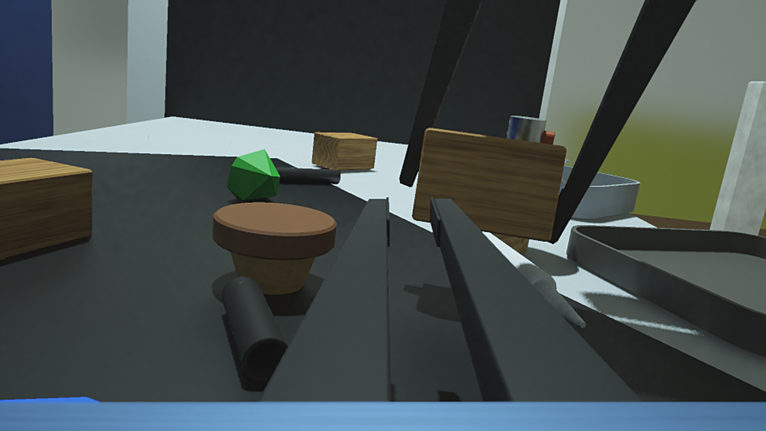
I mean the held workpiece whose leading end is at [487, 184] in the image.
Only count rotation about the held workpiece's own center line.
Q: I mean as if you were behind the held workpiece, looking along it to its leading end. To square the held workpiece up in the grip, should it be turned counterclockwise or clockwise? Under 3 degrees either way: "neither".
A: counterclockwise
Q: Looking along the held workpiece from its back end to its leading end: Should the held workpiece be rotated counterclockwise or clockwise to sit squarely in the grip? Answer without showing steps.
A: counterclockwise
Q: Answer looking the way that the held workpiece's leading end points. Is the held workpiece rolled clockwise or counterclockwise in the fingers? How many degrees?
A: 13 degrees clockwise
